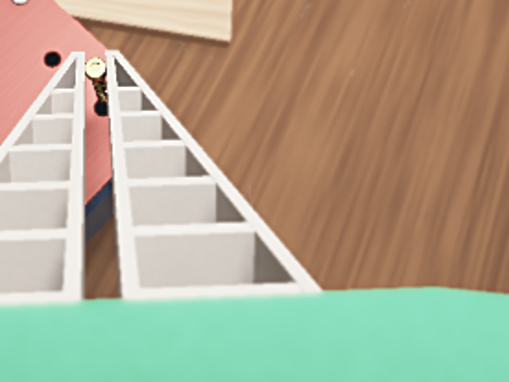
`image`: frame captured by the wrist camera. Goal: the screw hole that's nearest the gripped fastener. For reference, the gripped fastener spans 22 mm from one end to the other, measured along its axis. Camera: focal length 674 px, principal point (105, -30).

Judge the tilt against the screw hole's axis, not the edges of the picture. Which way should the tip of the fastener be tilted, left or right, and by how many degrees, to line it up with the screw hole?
Left, 4 degrees
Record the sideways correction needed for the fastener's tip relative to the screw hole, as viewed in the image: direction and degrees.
Left, 4°
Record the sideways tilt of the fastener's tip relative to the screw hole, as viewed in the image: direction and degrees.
Right, 4°
